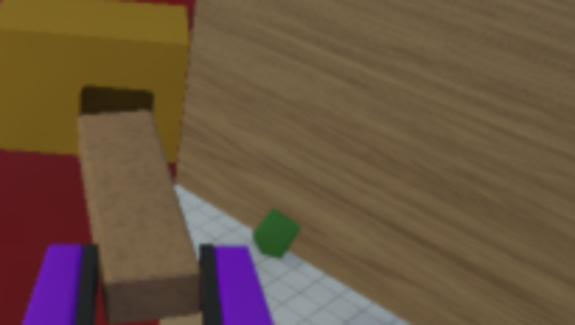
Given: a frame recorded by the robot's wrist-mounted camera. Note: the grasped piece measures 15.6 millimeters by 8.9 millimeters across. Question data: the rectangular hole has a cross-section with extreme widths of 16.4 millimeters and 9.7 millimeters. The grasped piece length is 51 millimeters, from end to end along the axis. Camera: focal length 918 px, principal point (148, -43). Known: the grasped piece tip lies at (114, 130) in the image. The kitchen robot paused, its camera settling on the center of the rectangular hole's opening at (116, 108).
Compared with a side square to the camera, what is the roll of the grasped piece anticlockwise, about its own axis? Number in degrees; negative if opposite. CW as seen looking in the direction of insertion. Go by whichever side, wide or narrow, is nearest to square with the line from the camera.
-11
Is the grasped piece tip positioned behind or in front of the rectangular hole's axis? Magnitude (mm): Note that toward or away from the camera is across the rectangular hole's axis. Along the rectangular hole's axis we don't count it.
0.3 mm in front
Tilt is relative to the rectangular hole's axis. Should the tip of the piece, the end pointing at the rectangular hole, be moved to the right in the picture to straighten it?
Yes
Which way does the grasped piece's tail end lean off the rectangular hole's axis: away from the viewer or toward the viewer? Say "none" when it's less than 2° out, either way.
away
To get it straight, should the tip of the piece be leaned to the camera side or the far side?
Lean it 3° to the far side.
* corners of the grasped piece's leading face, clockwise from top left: (79, 116), (149, 111), (149, 144), (80, 149)
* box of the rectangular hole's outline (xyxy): [78, 84, 155, 130]
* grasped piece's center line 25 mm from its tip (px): (131, 201)
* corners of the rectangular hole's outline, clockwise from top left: (81, 84), (155, 91), (151, 130), (78, 124)
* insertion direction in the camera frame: [0.00, -0.29, 0.96]
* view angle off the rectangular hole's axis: 26°
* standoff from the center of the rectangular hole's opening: 11.2 mm
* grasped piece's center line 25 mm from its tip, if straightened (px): (110, 194)
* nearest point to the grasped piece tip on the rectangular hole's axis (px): (114, 131)
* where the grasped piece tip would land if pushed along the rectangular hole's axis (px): (116, 106)
